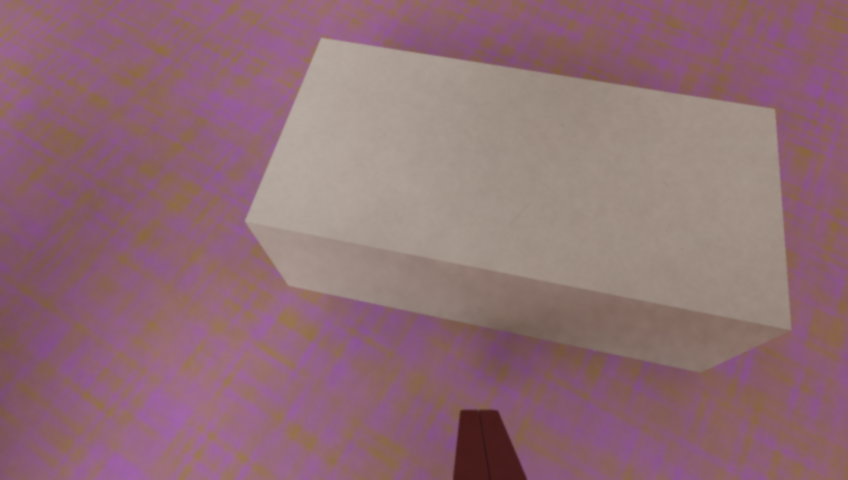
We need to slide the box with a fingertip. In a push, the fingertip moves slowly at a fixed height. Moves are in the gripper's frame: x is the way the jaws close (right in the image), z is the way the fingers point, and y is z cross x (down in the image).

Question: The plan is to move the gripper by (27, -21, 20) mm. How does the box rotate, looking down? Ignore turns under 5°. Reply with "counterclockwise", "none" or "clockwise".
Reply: counterclockwise
